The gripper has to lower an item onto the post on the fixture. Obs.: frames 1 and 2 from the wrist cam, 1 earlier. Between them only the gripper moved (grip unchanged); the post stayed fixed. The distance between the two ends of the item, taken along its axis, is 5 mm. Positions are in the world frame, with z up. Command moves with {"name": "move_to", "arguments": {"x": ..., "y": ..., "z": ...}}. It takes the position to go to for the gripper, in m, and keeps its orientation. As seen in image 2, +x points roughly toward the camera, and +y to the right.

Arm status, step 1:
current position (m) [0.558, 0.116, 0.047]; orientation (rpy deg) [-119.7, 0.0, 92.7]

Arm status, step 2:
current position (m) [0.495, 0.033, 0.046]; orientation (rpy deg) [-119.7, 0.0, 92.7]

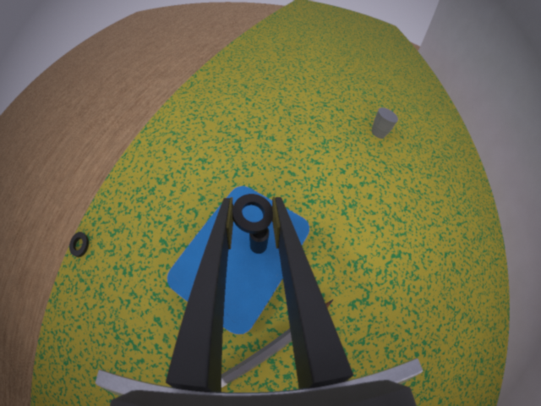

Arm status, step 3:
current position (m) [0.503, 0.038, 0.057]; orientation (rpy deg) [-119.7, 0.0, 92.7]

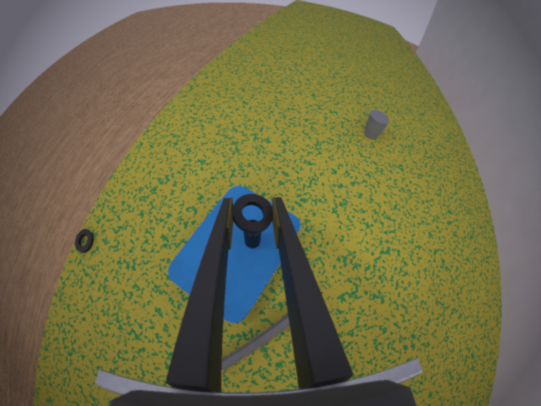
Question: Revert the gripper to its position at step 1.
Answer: {"name": "move_to", "arguments": {"x": 0.558, "y": 0.116, "z": 0.047}}
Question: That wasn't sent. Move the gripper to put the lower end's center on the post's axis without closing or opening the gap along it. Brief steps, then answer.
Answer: Now at [0.503, 0.038, 0.057]
Move by [0.002, 0.000, 0.000]
x: 0.503 + 0.002 = 0.505
y: 0.038 + 0.000 = 0.038
z: 0.057 + 0.000 = 0.057
So: {"name": "move_to", "arguments": {"x": 0.505, "y": 0.038, "z": 0.057}}
